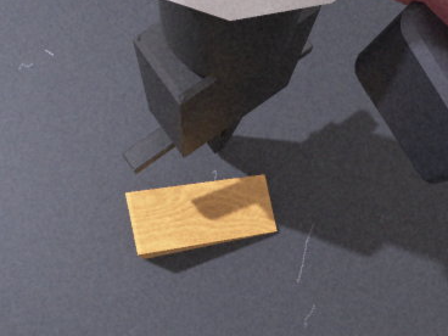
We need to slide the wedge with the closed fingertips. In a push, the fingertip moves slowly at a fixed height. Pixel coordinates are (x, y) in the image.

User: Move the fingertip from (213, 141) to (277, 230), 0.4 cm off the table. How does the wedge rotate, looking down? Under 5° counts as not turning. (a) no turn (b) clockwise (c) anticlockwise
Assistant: b
